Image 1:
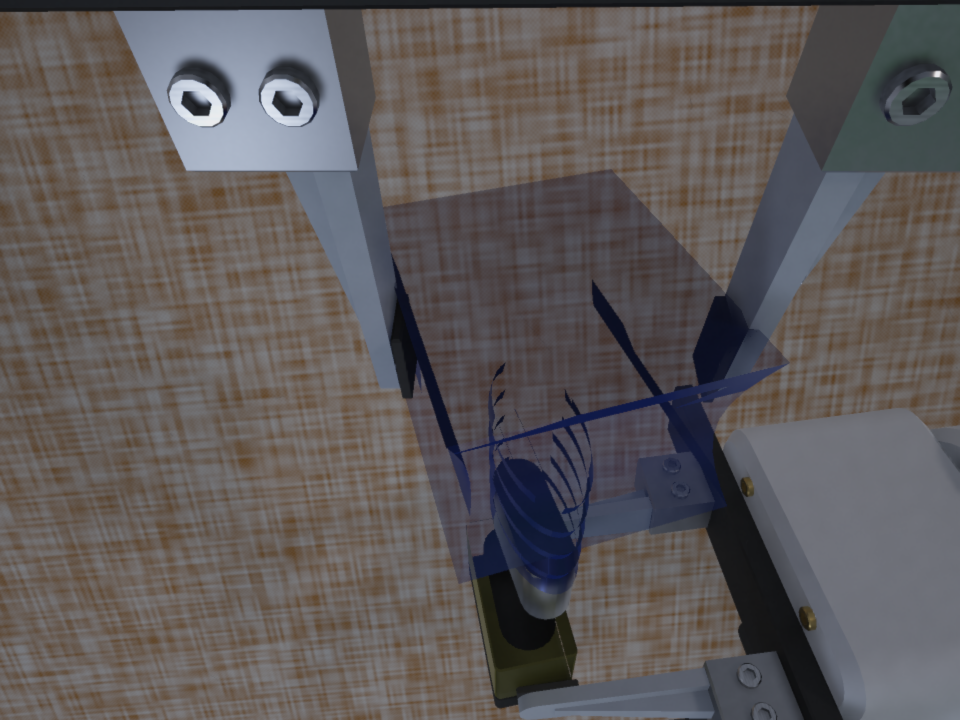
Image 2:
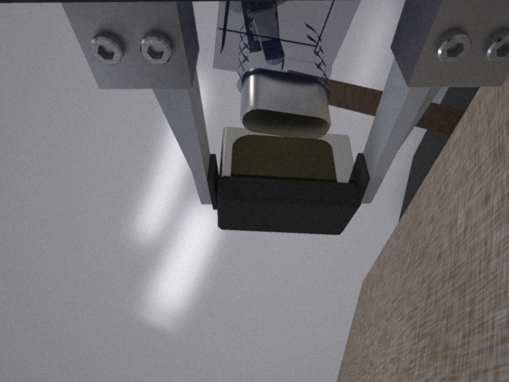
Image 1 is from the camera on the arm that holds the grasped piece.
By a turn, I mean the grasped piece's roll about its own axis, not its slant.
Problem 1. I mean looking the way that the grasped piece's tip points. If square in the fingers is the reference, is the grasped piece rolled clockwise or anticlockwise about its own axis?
Anticlockwise
